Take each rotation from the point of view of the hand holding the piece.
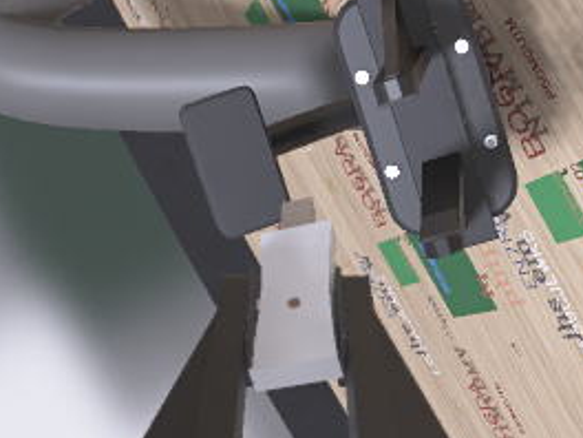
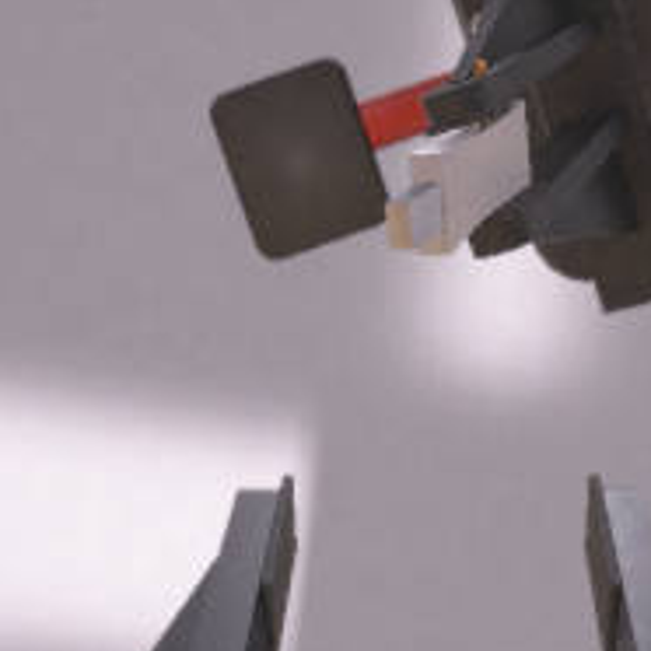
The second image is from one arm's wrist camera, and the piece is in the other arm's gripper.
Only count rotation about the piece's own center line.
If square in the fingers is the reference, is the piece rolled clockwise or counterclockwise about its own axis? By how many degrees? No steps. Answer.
14 deg counterclockwise
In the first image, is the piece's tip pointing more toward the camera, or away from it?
away
